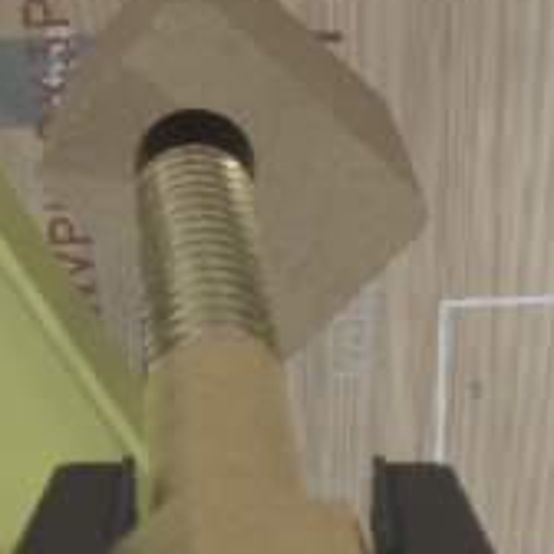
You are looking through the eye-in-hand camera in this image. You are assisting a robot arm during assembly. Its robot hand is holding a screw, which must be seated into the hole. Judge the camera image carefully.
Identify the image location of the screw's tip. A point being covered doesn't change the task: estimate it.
(193, 196)
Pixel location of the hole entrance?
(195, 167)
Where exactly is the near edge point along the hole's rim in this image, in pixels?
(198, 108)
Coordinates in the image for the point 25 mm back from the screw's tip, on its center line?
(206, 310)
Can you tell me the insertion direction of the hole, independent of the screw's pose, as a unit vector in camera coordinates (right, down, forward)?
[-0.02, -0.46, 0.89]
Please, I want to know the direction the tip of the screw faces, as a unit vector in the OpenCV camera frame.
[-0.10, -0.63, 0.77]
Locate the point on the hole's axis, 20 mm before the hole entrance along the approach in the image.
(192, 219)
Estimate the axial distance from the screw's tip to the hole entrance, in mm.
14.0
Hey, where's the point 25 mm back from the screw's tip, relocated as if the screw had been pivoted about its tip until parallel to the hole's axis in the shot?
(189, 272)
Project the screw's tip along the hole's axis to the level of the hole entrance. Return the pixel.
(195, 161)
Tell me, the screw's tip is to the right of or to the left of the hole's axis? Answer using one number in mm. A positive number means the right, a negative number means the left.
-0.1
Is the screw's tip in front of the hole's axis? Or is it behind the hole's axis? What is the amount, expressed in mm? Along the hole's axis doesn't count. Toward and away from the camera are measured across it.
1.0 mm in front
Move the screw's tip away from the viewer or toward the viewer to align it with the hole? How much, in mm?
1.0 mm away
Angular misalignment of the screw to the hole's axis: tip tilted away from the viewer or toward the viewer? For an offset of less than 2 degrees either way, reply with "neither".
toward
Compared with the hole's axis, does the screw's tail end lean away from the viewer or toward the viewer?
away
